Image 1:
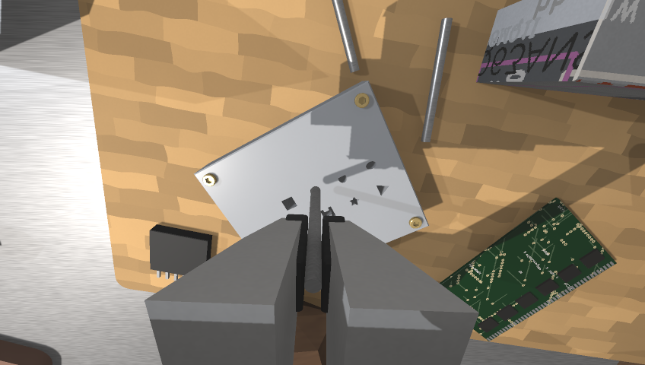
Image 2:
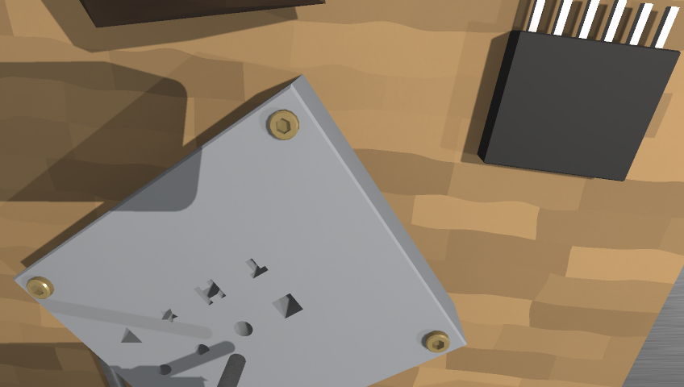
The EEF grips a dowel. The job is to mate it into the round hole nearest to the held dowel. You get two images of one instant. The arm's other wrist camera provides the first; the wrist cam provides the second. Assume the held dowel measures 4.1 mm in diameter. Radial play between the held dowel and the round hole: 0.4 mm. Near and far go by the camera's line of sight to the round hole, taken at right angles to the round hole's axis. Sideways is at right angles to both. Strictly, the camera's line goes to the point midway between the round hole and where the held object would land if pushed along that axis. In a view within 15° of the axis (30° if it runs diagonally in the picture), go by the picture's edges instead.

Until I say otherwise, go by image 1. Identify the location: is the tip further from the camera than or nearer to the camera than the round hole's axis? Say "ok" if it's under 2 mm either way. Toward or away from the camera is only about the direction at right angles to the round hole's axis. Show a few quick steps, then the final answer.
Image 1: tip at [315, 190], round hole at [315, 191]
Image 2: tip at [237, 360], round hole at [243, 328]
Let g be the gap along the axis, d the offset away from image 1's camera, and s the offset to the right in image 1
s ≈ 0.1 mm
In image 1 it looks -0.4 mm out along the axis: 0.42 g + 0.91 d = -0.4
In image 2 it looks 7.0 mm out along the axis: 0.7 g - 0.65 d + 0.31 s = 7.0
Solving: g = 6.7 mm, d = -3.5 mm
Final answer: nearer
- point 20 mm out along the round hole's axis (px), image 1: [314, 213]
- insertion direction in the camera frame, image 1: [0.01, -0.34, 0.94]
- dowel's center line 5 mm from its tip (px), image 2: [230, 377]
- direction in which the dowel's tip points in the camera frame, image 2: [0.07, -0.39, 0.92]
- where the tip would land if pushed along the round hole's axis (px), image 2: [245, 339]
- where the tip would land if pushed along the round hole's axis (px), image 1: [315, 184]
